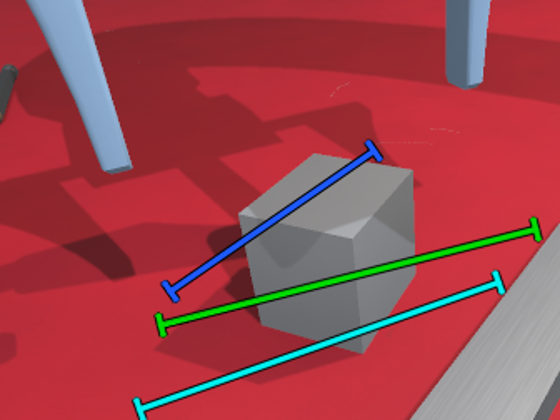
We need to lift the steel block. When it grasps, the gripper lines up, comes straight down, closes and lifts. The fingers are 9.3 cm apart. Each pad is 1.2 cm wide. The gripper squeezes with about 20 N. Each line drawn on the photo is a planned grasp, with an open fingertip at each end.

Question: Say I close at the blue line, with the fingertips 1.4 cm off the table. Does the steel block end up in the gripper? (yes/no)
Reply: no
